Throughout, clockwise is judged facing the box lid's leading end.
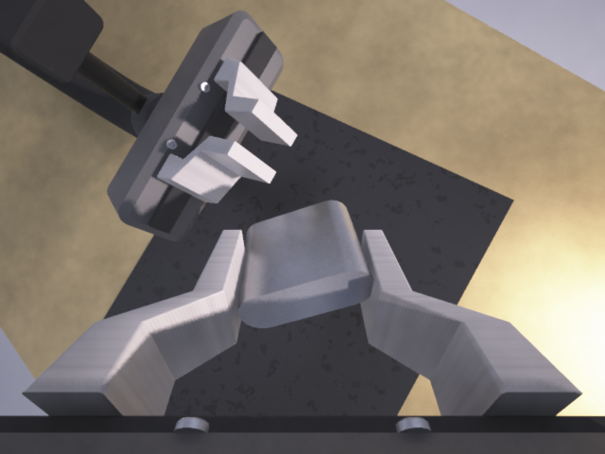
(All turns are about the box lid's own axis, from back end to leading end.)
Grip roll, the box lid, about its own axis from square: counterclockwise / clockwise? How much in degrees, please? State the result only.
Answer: 18° clockwise
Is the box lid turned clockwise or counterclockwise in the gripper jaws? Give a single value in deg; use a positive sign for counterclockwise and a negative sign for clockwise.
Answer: -18
